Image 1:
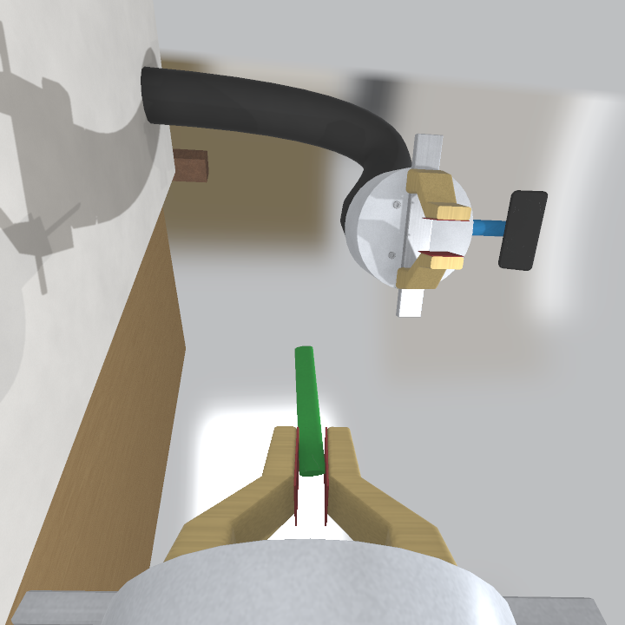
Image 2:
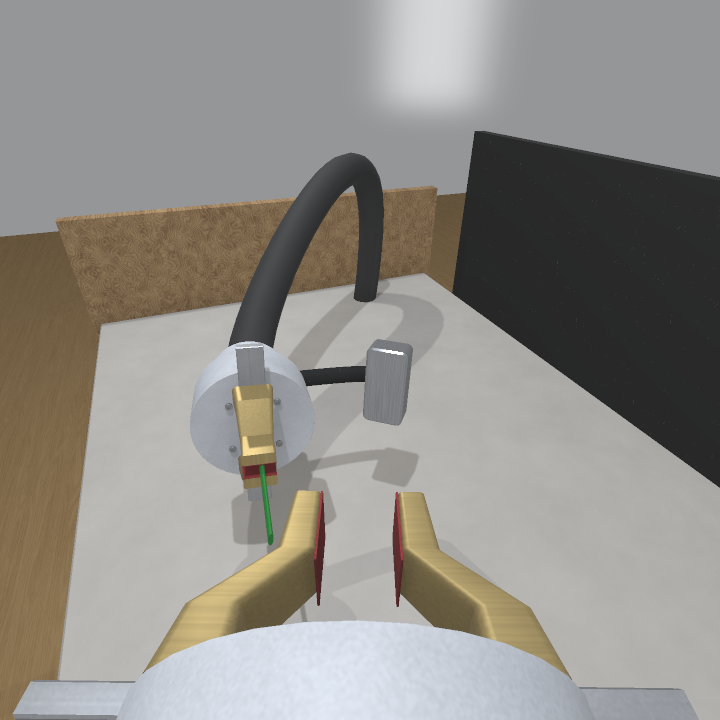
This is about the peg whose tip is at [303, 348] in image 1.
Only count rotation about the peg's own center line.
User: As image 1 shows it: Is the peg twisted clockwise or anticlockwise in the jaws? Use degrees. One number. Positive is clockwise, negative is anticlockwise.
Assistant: -5

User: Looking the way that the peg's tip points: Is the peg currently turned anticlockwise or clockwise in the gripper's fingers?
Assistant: anticlockwise

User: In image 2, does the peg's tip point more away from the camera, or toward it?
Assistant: toward
